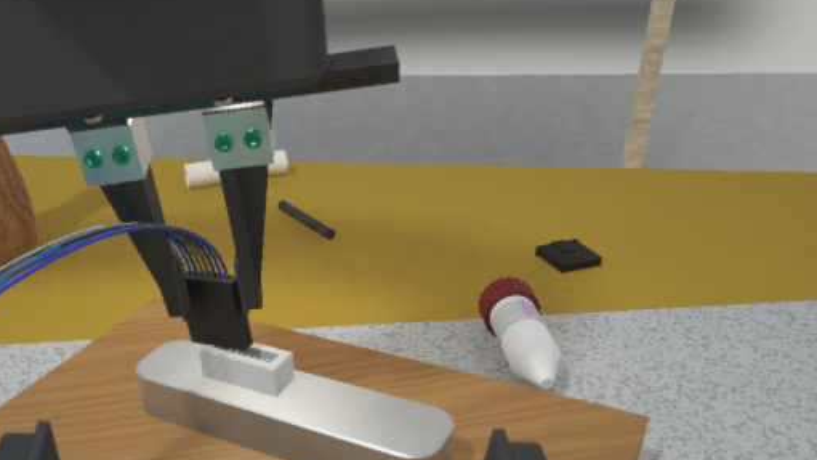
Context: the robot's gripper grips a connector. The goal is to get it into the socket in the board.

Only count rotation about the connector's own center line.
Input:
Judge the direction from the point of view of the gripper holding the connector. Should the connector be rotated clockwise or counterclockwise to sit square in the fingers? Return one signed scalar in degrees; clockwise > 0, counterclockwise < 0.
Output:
-29.3
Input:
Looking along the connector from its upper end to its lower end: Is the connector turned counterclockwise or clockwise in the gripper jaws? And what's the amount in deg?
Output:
Clockwise, 29.3 degrees
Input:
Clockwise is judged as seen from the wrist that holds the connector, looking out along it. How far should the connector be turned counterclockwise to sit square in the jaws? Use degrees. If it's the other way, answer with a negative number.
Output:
+29.3
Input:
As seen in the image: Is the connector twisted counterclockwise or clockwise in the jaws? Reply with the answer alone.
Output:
Clockwise
